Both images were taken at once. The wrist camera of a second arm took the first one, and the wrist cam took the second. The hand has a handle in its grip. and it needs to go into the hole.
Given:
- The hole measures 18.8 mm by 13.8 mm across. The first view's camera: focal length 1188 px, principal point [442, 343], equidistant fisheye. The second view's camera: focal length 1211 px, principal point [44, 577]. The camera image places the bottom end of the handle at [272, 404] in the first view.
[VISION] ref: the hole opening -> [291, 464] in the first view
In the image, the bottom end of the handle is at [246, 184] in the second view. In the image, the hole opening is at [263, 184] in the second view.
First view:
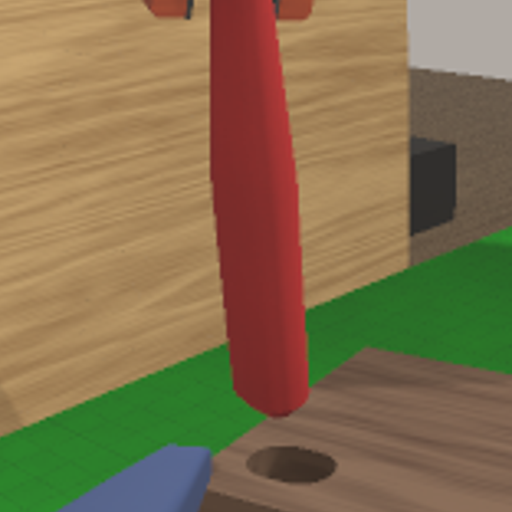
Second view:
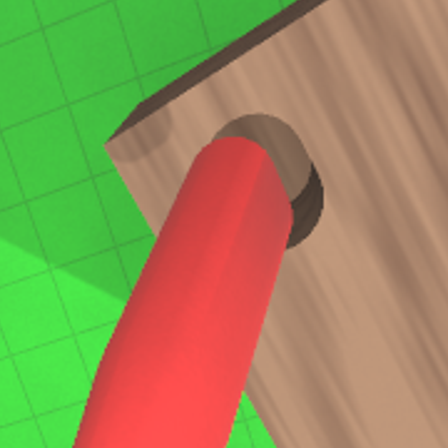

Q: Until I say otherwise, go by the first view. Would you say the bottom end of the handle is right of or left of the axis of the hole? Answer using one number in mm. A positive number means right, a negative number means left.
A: -3.0
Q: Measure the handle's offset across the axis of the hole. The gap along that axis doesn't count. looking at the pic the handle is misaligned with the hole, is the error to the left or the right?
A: to the left
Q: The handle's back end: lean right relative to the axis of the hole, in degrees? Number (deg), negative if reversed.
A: -1
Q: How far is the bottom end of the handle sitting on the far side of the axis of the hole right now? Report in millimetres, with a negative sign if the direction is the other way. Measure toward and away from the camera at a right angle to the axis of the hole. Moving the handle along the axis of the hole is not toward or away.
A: 0.7
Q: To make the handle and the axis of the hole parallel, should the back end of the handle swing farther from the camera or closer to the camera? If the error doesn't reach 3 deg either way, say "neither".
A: farther
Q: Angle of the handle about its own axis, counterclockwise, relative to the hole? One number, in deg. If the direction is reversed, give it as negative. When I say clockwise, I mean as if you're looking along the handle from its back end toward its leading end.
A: -6
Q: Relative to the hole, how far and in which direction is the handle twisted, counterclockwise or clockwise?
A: It's twisted 6° clockwise.
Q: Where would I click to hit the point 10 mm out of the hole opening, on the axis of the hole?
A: [288, 418]
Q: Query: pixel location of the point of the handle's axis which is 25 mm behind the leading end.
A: [263, 301]
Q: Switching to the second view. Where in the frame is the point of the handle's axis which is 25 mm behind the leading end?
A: [210, 278]
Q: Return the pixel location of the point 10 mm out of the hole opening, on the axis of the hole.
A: [264, 196]
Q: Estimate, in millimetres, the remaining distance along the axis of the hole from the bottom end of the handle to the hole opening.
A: 13.0 mm
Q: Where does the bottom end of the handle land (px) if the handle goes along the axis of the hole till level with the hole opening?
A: [246, 170]
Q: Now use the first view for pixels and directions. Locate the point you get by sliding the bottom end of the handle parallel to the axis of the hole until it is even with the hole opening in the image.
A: [276, 463]
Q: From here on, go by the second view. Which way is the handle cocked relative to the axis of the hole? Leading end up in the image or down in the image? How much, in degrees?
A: 15 deg up
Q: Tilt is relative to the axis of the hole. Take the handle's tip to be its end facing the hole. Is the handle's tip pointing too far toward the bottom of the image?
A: No
